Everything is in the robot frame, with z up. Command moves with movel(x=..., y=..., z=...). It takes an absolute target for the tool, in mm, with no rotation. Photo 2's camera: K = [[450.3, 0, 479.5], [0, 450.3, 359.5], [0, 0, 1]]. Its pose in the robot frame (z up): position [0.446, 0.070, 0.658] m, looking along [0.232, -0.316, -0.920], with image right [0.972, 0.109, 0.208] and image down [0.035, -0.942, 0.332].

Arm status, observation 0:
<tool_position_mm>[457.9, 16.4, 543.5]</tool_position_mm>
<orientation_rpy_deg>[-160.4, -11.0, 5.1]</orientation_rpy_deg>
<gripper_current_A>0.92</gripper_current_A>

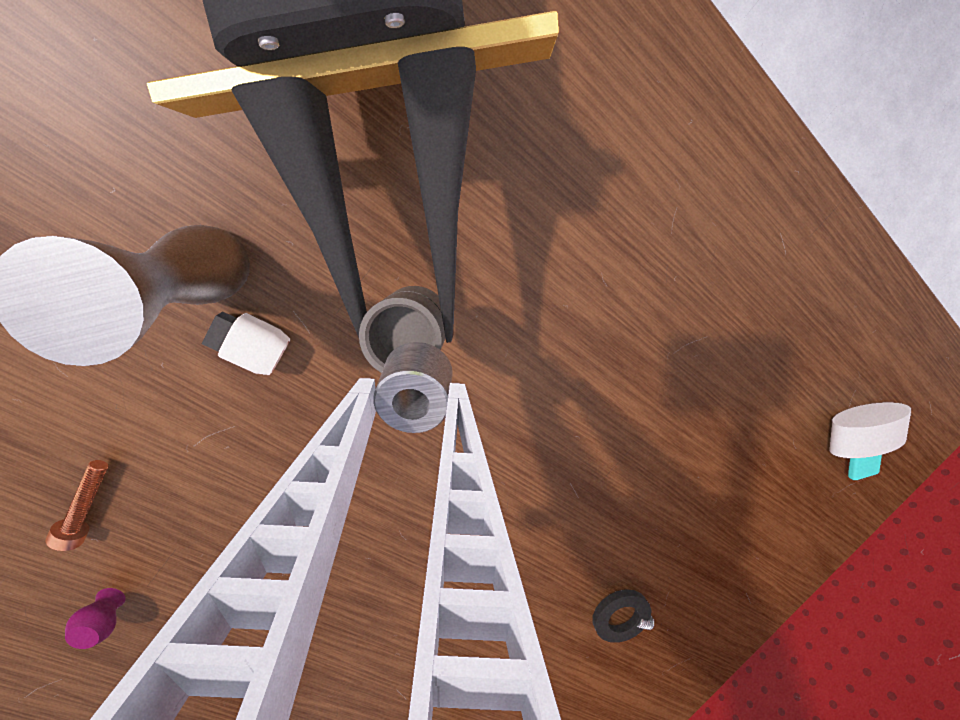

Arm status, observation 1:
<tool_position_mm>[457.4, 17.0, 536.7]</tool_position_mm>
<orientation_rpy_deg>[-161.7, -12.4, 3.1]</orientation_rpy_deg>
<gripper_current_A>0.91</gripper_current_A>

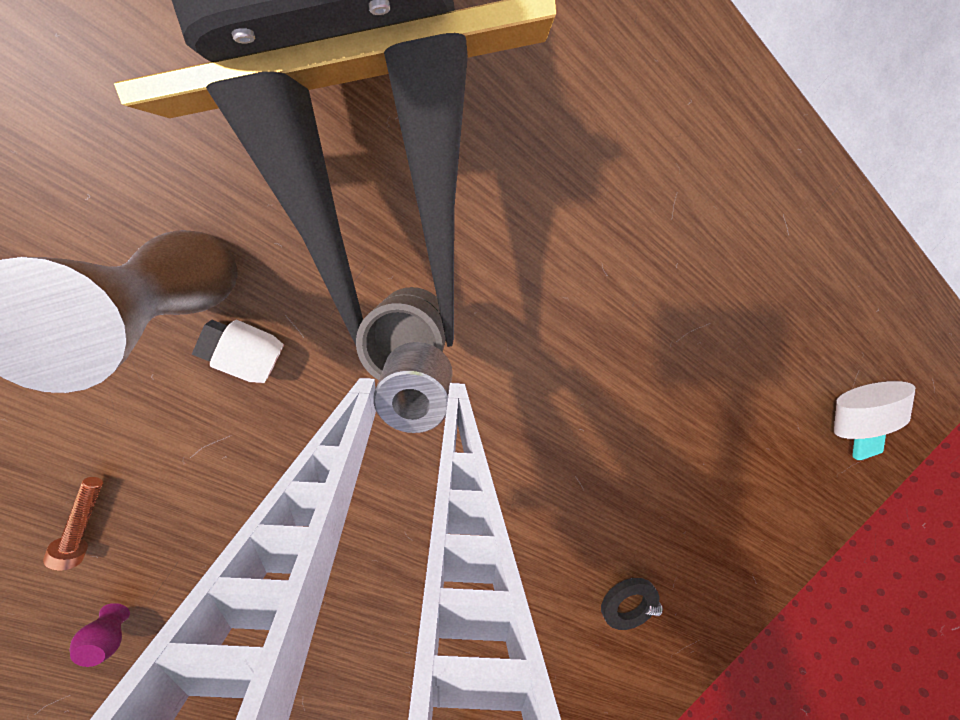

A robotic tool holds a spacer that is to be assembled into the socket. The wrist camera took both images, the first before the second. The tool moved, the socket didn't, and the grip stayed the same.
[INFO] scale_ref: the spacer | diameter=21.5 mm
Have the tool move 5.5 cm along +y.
movel(x=457.4, y=72.0, z=536.7)
